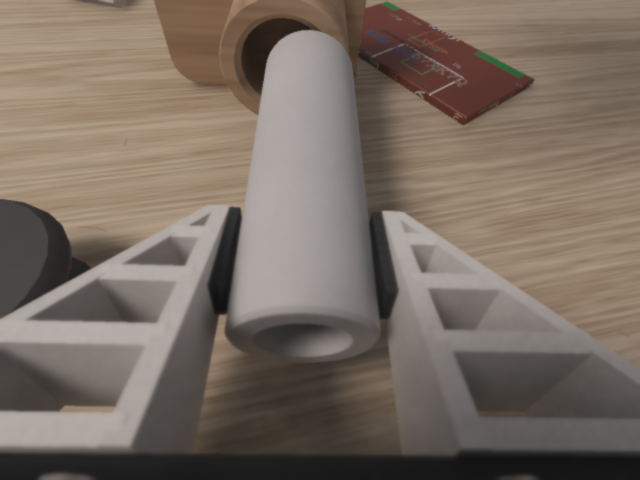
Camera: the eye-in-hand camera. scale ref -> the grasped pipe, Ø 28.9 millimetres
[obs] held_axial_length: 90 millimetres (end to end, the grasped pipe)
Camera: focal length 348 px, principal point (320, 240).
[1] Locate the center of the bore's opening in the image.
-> (285, 69)
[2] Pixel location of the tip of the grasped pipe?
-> (309, 76)
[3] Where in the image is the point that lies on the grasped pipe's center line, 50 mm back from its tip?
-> (306, 185)
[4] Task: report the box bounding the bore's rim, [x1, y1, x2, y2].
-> [240, 21, 329, 108]
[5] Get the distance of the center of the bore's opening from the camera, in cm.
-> 12.8 cm
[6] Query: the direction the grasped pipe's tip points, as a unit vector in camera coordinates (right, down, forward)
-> [0.00, -0.82, 0.57]
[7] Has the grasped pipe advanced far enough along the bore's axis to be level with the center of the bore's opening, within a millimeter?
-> Yes
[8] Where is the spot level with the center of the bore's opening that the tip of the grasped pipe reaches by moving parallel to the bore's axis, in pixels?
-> (309, 75)
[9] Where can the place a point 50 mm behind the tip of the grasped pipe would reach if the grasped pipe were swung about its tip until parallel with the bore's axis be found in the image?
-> (305, 185)
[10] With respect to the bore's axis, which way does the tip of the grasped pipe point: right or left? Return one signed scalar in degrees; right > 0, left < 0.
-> -0.3
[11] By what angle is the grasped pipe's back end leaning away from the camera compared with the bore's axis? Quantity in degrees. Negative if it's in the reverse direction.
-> 0.0
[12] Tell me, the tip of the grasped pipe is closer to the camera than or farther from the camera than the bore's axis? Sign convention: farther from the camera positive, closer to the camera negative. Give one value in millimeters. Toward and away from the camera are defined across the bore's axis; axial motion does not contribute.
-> +1
